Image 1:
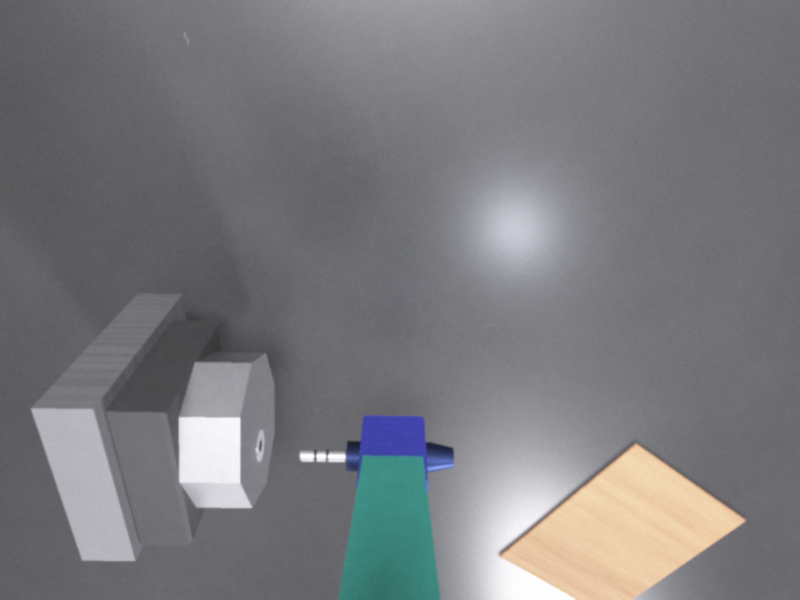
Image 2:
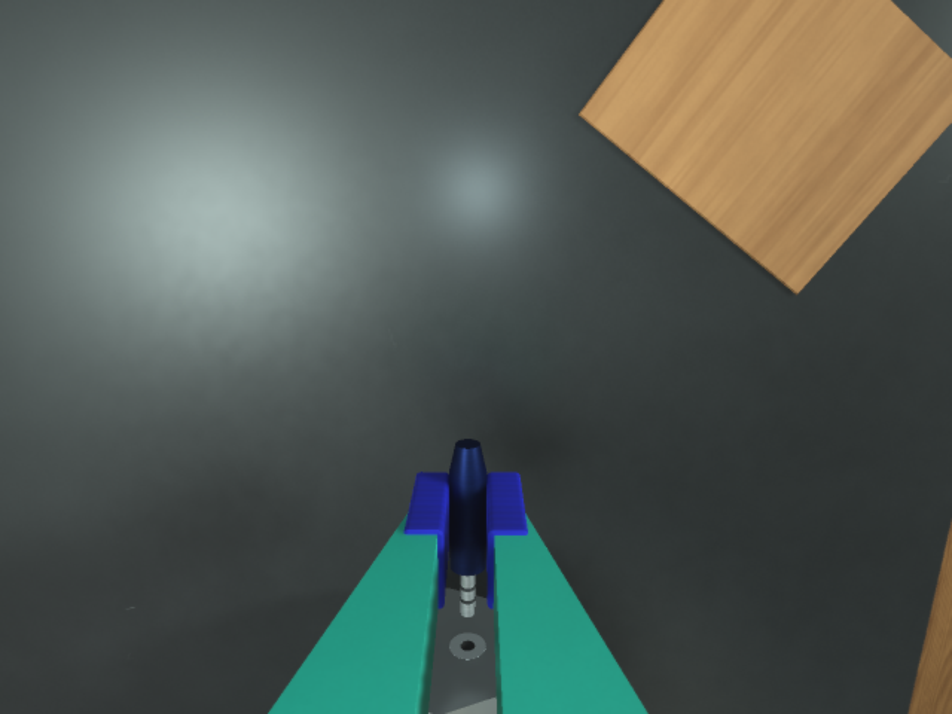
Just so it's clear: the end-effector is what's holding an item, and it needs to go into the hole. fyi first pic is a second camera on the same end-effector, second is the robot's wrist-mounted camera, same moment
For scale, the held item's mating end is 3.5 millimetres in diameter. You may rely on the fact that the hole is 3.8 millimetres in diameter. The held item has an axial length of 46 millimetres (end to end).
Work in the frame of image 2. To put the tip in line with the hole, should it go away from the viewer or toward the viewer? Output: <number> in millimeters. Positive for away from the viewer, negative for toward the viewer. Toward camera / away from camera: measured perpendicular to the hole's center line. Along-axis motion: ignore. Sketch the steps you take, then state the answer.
Image 2: tip at (467, 614), hole at (467, 645)
Image 1: tip at (300, 455), hole at (260, 445)
Let g be the gap along the axis, d the offset away from image 2's camera, and s the offset to the right in image 2
s ≈ 0.0 mm
In image 2 it looks 7.1 mm out along the axis: 0.76 g + 0.65 d = 7.1
In image 1 it looks 11.7 mm out along the axis: 0.98 g + 0.16 d + 0.15 s = 11.7
Solving: g = 12.6 mm, d = -3.8 mm
=> 3.8
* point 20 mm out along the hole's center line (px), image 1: (326, 446)
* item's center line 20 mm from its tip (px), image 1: (367, 456)
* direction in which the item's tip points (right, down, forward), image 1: [-1.00, -0.01, 0.00]
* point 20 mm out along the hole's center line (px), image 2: (467, 578)
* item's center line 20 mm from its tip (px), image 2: (467, 543)
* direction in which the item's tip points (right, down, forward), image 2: [0.00, 0.97, 0.26]
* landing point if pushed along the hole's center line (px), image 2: (467, 657)
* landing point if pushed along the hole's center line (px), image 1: (257, 454)
